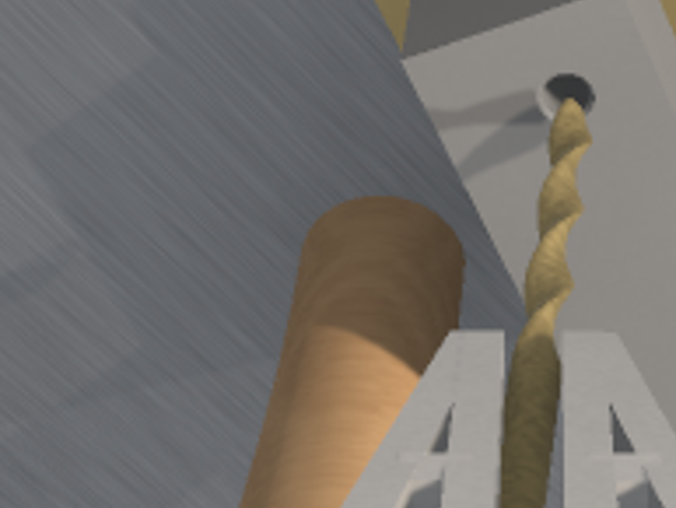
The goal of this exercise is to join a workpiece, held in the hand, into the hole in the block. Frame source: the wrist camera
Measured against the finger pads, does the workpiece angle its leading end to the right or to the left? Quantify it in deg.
6° right
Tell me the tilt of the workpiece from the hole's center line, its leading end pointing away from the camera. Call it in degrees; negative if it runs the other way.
-1
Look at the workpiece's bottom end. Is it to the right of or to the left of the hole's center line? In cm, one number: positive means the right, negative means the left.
0.1
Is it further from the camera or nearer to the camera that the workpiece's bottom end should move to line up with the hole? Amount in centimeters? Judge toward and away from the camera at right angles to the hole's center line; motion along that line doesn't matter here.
0.0 cm
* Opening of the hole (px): x=565, y=98
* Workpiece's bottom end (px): x=574, y=115
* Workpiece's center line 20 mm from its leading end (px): x=554, y=246
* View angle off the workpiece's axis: 35°
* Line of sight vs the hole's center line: 33°
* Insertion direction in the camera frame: [0.01, -0.46, 0.89]
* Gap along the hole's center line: 0.3 cm
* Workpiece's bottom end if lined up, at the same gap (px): x=565, y=113
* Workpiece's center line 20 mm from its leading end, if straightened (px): x=575, y=244
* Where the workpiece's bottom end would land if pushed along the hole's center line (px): x=574, y=100
